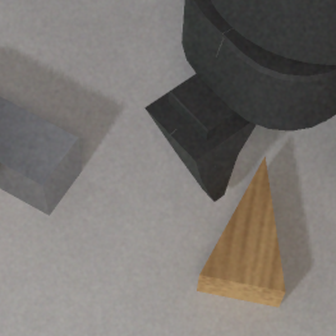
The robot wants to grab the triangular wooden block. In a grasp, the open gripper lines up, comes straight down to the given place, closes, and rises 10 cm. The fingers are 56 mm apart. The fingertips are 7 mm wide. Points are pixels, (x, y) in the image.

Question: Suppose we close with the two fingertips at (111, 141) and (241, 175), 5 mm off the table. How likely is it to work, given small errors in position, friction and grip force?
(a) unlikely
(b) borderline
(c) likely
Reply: a
